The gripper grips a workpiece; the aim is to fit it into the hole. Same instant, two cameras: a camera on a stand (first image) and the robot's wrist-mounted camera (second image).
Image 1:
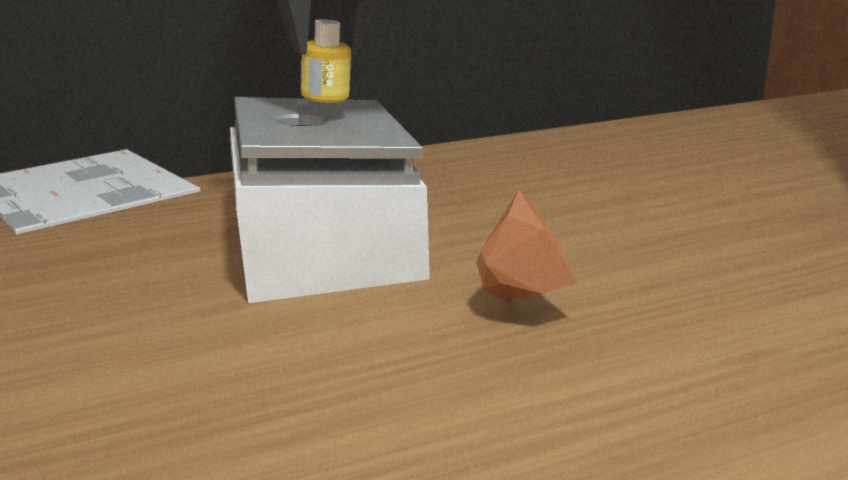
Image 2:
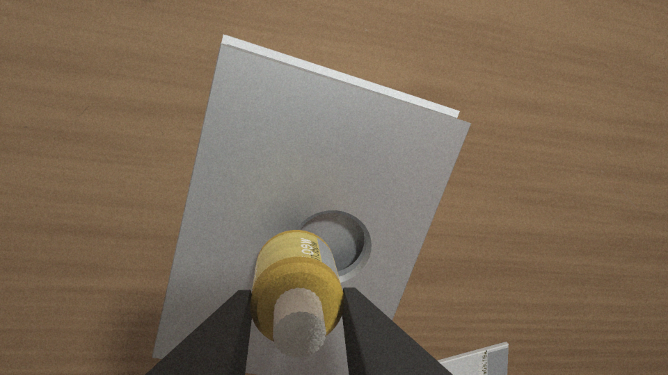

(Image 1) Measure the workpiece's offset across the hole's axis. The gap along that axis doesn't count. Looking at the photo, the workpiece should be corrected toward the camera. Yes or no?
Yes

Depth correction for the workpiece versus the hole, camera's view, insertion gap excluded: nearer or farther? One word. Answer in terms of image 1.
nearer

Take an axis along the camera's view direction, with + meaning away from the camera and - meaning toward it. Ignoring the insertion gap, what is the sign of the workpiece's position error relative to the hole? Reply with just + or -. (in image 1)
+

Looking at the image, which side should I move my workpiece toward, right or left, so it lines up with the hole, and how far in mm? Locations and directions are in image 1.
Left, 13 mm

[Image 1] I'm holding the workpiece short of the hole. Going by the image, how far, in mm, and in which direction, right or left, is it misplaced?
13 mm, right

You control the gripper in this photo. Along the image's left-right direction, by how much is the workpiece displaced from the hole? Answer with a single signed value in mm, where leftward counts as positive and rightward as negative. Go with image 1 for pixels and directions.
-13 mm

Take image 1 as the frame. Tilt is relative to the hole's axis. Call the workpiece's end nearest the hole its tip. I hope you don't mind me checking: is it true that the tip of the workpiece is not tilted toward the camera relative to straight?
Yes

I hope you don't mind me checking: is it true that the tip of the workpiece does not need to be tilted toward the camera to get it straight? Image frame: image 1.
No
